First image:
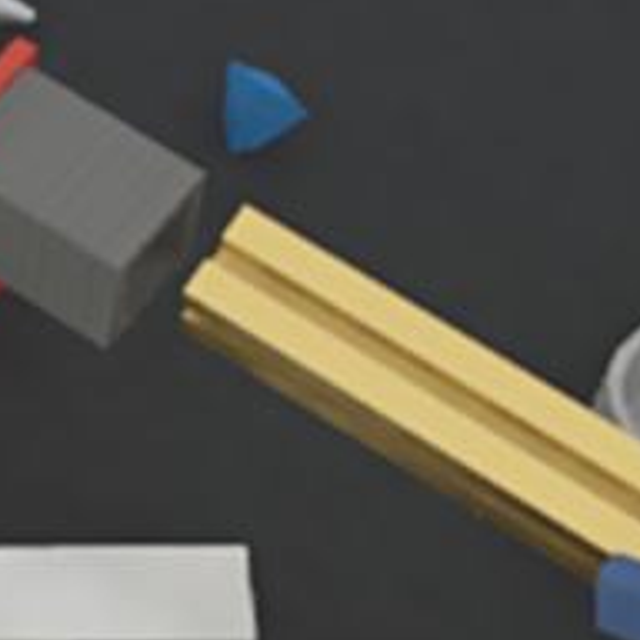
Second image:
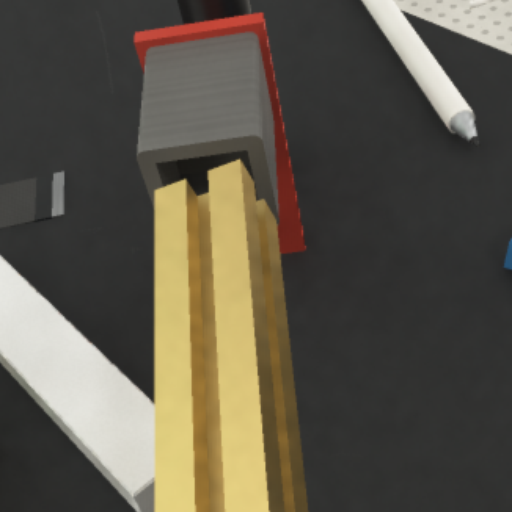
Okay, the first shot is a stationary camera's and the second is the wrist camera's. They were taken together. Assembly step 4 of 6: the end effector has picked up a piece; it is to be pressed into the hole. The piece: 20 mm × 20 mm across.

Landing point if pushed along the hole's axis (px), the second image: (217, 174)
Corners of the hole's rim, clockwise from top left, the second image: (155, 163), (247, 150), (262, 218), (177, 229)

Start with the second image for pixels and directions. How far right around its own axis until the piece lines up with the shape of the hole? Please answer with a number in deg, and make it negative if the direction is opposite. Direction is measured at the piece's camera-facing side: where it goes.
13.5

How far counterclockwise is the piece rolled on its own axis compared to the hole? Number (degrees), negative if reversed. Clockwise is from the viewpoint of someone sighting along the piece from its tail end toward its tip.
13.5
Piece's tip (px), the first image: (212, 268)

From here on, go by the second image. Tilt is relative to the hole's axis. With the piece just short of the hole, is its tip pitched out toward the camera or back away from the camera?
Out toward the camera
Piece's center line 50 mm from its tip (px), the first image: (450, 413)
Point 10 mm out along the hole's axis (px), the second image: (210, 221)
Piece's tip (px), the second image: (217, 205)
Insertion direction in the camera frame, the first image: [-0.78, -0.52, 0.34]
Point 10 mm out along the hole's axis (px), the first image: (200, 290)

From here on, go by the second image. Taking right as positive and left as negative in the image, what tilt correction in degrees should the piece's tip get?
2.5°

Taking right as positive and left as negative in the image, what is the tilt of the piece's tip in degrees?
-2.5°
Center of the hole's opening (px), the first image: (155, 262)
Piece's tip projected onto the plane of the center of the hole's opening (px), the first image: (166, 239)
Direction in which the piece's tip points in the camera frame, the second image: [-0.08, -0.80, 0.59]

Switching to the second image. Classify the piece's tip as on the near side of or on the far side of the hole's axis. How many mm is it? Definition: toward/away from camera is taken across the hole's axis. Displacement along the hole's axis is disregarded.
Near side, 5.1 mm

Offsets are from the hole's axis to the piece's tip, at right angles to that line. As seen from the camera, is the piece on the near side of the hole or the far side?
near

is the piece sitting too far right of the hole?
yes

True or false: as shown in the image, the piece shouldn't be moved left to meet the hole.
False
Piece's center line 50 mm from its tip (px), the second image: (227, 394)
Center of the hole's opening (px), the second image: (210, 191)
